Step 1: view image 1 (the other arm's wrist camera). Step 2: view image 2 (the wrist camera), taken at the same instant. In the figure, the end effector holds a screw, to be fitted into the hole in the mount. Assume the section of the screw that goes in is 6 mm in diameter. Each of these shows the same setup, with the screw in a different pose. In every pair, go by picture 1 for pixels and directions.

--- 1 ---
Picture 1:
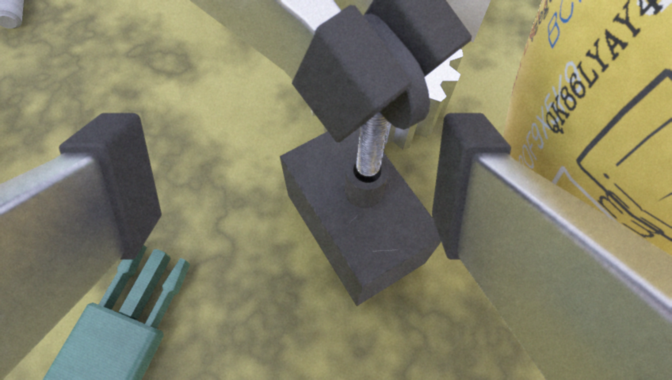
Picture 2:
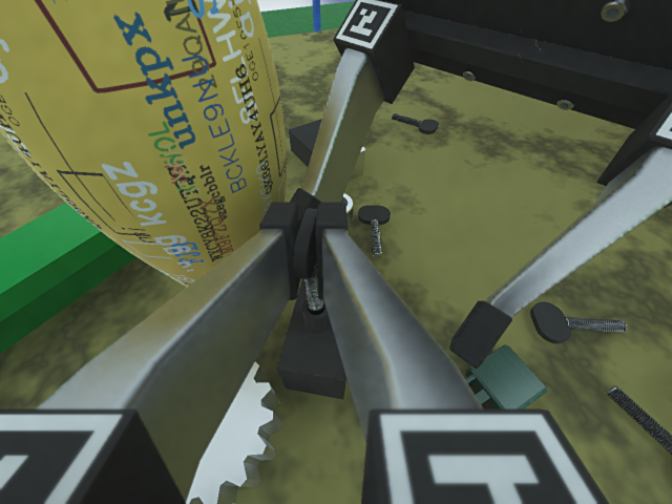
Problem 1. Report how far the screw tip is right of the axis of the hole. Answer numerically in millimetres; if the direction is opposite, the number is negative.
0.0
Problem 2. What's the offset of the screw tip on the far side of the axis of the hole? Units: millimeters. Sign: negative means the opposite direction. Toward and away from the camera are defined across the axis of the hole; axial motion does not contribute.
0.0
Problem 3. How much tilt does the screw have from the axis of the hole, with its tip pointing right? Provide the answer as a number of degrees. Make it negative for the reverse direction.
0
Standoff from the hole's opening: 2.3 mm

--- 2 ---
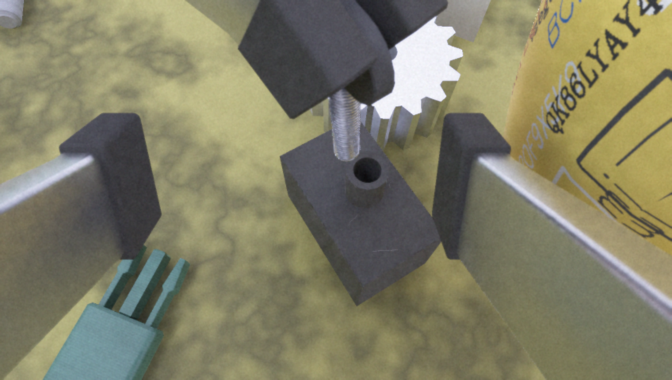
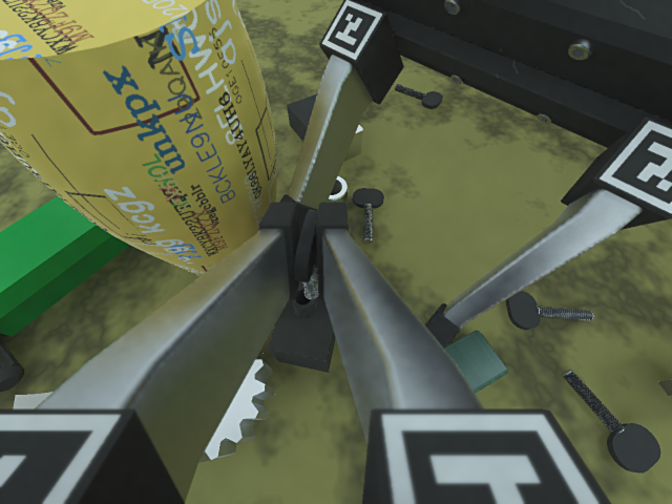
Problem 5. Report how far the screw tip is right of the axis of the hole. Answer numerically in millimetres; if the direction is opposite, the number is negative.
-5.4
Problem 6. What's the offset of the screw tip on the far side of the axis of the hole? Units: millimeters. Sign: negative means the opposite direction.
-1.7
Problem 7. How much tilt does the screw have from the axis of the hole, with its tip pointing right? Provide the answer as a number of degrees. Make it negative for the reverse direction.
2
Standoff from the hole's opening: 12.1 mm

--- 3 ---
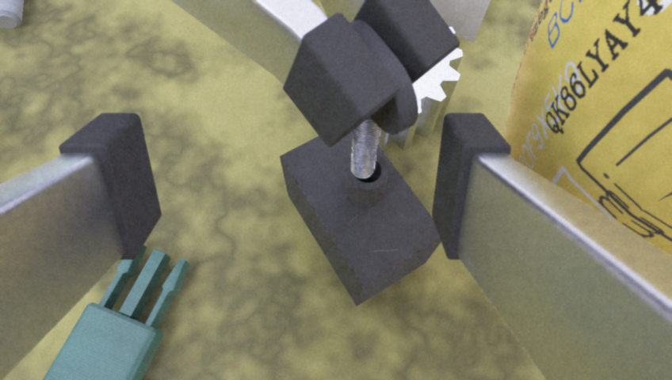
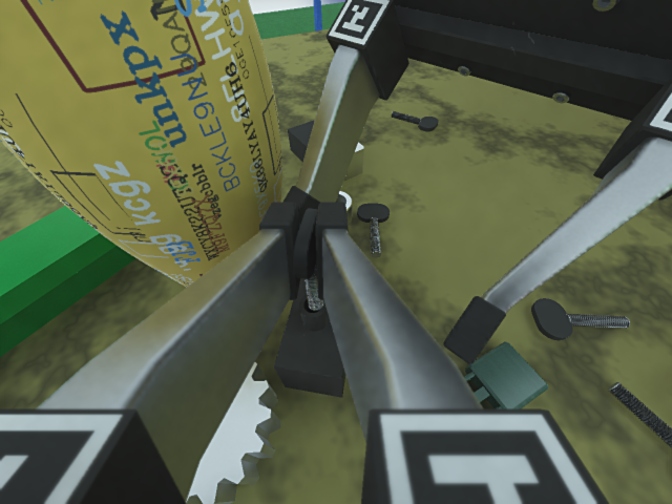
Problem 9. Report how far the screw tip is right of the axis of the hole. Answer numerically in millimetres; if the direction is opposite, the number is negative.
-1.3
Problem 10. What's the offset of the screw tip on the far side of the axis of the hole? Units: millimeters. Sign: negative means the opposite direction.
-0.6
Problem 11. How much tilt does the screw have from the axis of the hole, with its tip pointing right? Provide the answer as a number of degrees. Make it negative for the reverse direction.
1
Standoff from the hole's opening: 1.7 mm

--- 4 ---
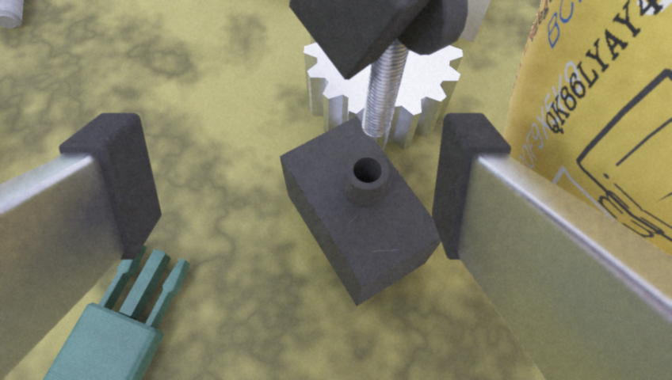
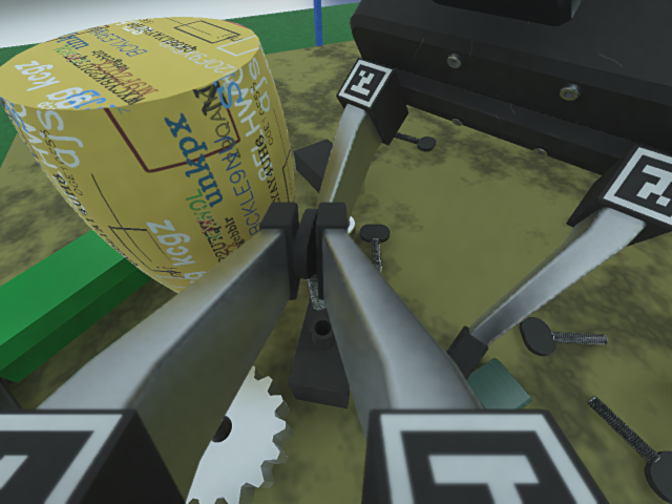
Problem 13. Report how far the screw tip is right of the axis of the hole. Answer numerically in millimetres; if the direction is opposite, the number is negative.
0.2
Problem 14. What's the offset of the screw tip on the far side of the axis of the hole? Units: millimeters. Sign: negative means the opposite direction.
-0.1
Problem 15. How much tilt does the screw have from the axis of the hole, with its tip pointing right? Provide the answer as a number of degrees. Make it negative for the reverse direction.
-1
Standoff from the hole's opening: 20.8 mm
